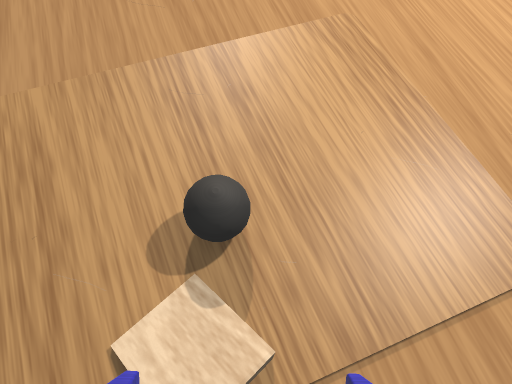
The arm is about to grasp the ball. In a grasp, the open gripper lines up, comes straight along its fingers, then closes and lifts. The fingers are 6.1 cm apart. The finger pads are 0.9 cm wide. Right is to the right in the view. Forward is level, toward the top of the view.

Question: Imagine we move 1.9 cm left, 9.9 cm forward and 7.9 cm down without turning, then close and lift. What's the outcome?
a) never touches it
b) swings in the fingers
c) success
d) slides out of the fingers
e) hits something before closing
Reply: c

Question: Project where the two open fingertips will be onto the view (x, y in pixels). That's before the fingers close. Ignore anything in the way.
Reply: [161, 211] and [265, 214]
